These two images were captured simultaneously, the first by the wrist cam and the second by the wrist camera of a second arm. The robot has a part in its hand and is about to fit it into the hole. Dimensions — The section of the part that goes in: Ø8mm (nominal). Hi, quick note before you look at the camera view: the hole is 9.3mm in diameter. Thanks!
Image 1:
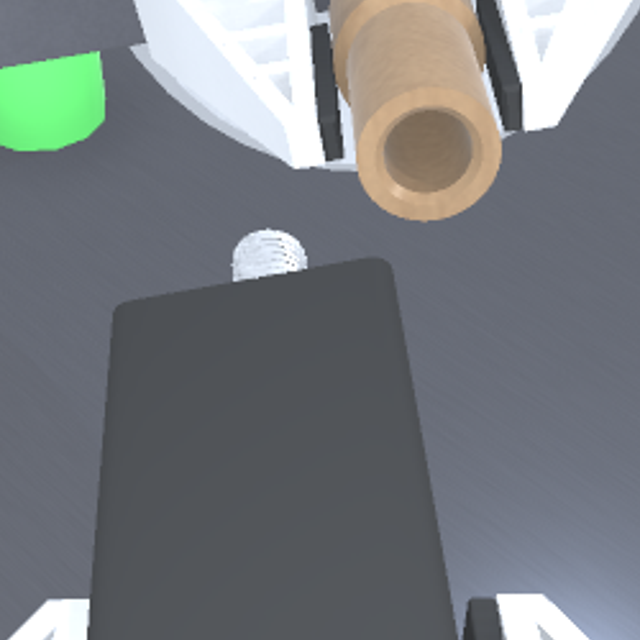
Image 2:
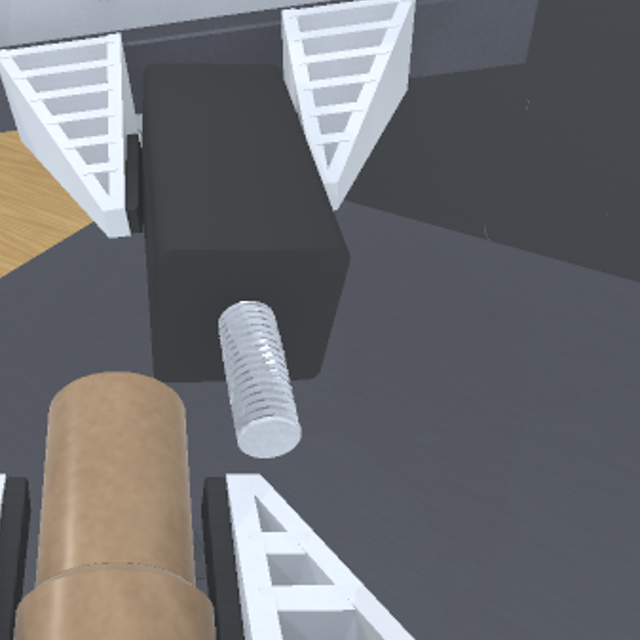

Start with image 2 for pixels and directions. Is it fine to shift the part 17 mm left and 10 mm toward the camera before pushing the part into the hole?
No. Swing the part's back end 2° right, pivoting on its tip. Then make that move, and slide it straight in.
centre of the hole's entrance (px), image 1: [428, 157]
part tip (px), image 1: [268, 259]
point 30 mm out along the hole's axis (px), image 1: [464, 332]
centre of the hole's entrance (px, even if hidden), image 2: [117, 416]
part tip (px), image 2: [269, 439]
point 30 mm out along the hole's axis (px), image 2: [118, 240]
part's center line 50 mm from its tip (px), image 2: [221, 195]
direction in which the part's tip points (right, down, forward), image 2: [0.08, 0.74, -0.67]
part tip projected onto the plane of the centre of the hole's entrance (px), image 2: [272, 456]
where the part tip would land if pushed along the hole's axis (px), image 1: [269, 247]
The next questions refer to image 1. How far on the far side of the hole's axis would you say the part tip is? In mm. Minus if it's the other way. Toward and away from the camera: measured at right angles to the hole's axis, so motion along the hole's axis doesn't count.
9
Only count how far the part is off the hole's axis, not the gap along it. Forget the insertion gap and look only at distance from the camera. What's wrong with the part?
Too far from the camera.
